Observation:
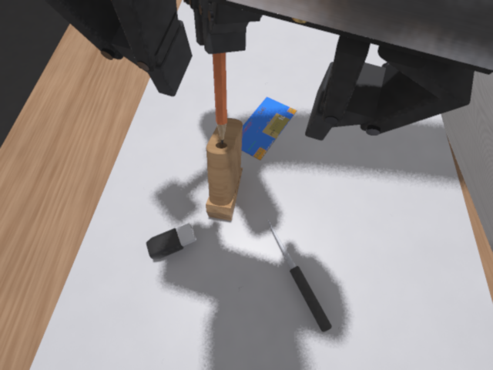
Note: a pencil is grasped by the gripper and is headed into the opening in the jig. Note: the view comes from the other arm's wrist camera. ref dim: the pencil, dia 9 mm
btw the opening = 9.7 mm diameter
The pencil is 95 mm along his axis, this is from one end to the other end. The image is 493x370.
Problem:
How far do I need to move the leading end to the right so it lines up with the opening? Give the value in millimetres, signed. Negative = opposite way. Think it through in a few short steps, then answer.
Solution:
Leading end at [222, 144], opening at [221, 145]
Gap along the axis ≈ 1.2 mm
Pushed straight in, it lands at [222, 145]
Its miss has a component of 1.0 px to the right
Scale that way ≈ 1.23 px/mm
Offset = 1.0 / 1.23 = 0.8 mm
Answer: -0.8
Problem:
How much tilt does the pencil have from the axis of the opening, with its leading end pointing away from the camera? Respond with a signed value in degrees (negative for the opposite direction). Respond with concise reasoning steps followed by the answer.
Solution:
If it were straight, the pencil would be seen about 58° from end-on
It's seen about 56° from end-on
Its rear end leans 58 - 56 = 2° nearer to the camera, so its leading end points further from the camera
Answer: +2
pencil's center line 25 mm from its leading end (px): [221, 116]
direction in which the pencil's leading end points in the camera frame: [-0.03, 0.73, 0.68]
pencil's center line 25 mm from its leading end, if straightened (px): [222, 115]
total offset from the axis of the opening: 0.8 mm
